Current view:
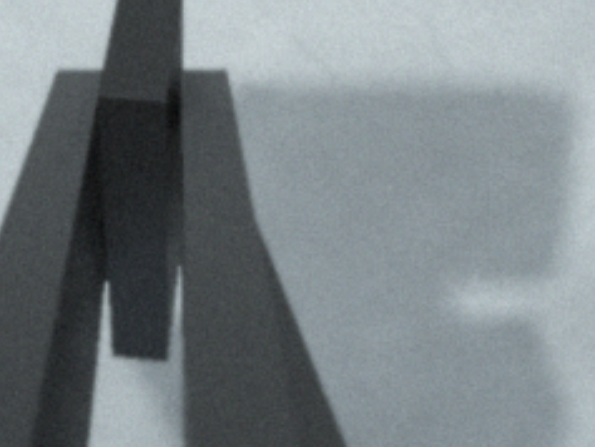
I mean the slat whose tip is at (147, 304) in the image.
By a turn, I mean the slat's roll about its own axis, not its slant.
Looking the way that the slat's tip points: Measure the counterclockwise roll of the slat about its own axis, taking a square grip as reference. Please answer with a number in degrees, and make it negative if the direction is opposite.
-6
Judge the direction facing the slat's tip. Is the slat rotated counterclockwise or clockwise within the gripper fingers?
Counterclockwise
